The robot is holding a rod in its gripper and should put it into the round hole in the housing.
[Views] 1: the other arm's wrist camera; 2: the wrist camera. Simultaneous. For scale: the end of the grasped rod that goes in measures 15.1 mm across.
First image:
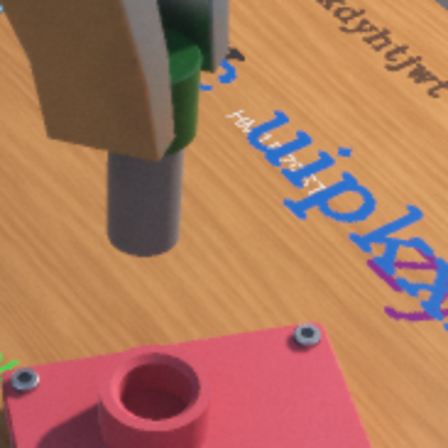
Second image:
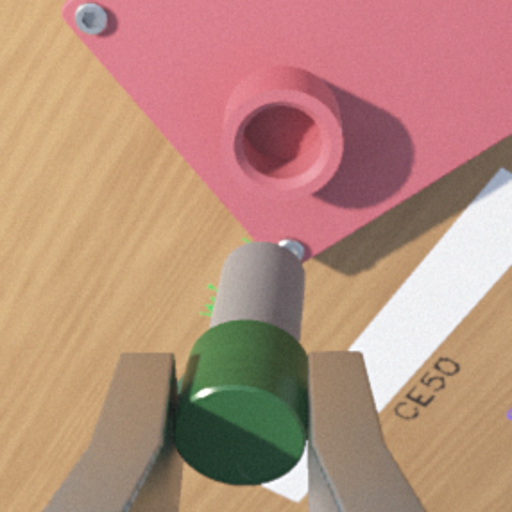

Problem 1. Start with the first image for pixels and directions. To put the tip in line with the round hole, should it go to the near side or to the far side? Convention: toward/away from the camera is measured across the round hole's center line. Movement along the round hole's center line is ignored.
Near side
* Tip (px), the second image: (263, 277)
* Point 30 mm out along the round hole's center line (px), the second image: (281, 215)
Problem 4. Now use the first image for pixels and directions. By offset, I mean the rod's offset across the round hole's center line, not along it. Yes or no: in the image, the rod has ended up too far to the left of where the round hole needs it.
Yes
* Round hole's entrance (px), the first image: (155, 386)
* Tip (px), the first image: (143, 232)
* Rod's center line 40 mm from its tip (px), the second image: (240, 427)
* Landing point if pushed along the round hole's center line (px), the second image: (267, 167)
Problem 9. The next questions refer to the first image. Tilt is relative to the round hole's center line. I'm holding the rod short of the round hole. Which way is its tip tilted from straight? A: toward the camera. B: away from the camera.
A
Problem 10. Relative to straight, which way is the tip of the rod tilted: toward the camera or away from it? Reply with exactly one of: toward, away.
toward
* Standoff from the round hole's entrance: 43.7 mm
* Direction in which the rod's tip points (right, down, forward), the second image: [0.08, -0.56, 0.82]
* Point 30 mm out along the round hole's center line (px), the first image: (158, 296)
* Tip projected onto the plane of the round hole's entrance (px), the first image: (141, 370)
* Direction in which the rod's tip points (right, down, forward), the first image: [-0.04, 0.66, 0.75]
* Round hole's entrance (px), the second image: (281, 146)
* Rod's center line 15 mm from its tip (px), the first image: (145, 174)
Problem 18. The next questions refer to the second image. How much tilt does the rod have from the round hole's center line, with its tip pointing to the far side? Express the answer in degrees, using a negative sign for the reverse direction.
-1
